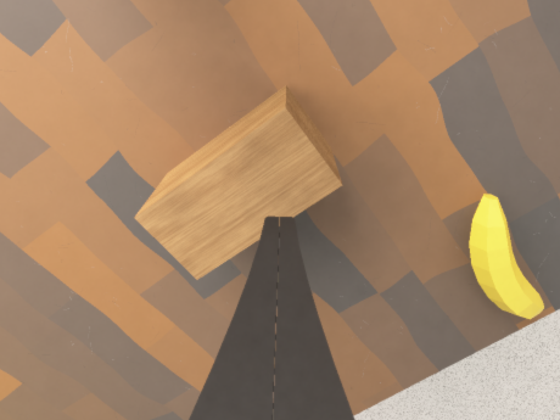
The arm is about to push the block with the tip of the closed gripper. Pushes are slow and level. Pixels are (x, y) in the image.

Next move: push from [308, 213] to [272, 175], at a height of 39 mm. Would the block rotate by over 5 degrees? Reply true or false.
true
